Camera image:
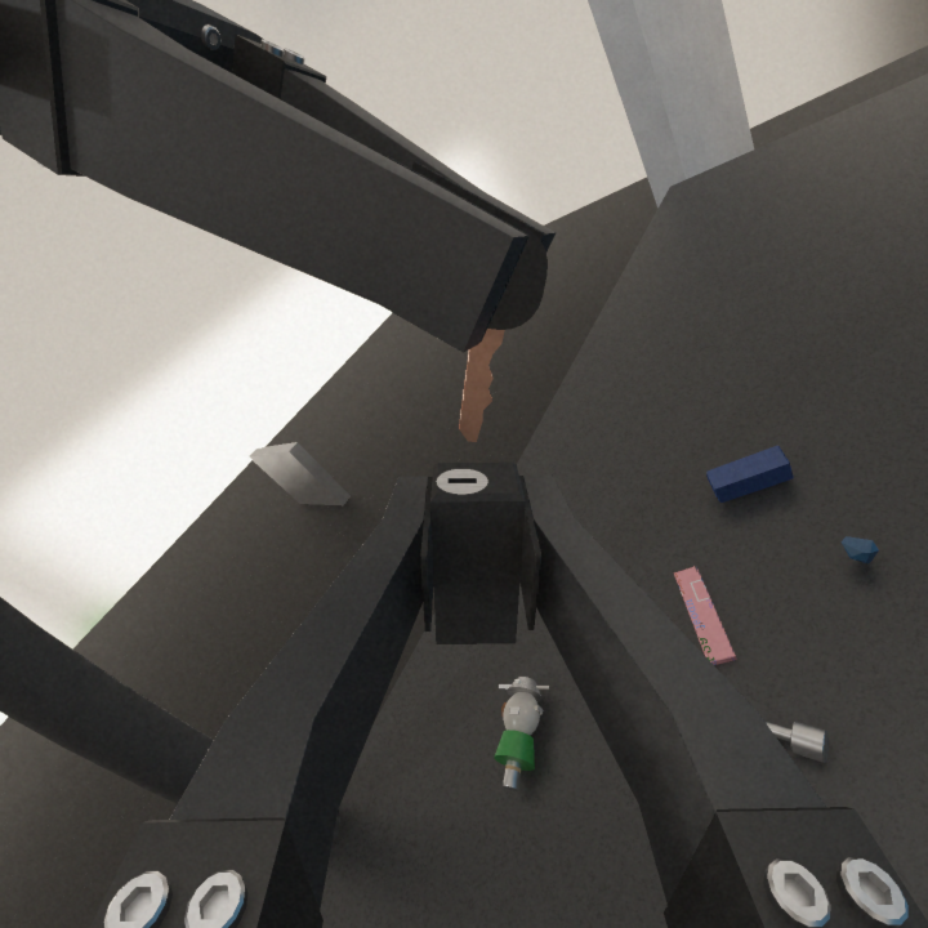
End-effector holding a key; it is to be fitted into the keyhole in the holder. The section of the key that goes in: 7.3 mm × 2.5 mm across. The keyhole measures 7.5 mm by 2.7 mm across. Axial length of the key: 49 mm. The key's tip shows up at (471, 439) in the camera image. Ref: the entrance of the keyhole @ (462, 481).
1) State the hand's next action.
Swing the key's rear end 7 degrees left, pivoting on its tip. Shift the key 2.5 mm left and 2.3 mm closer to the camera. Then push it straight in.

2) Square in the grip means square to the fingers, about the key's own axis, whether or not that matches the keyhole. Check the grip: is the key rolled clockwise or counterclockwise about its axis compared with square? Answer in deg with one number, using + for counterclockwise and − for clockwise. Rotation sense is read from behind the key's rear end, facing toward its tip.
26

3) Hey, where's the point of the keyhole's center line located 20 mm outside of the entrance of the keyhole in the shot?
(461, 408)

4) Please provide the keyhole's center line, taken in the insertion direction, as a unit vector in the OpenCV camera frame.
[0.00, 0.89, 0.46]

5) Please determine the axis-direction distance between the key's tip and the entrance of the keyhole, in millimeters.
10.7 mm

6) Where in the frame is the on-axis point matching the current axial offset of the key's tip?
(462, 443)

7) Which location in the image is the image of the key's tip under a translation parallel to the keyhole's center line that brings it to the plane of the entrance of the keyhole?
(471, 476)
